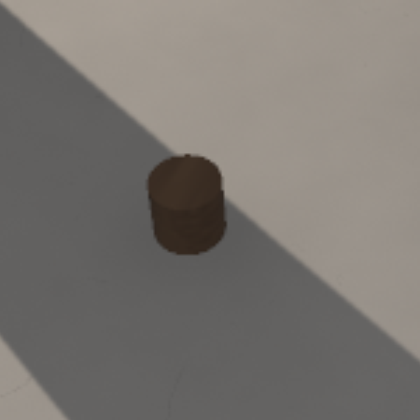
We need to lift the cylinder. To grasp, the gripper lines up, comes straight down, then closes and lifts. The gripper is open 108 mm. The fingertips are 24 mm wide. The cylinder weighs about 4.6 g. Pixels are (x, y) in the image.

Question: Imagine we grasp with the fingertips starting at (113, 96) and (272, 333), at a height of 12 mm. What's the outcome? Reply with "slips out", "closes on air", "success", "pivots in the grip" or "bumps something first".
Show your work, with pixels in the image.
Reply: Way in: clear.
The fingers overlap it by 8 mm from their tips.
Width at the pads: 21 mm
Once gripped, the pads press on it head-on.
Weight: about 4.6 g
Center of mass: (187, 204), 0 mm horizontally from the middle of where it's gripped
The pads can hold that.
Answer: success
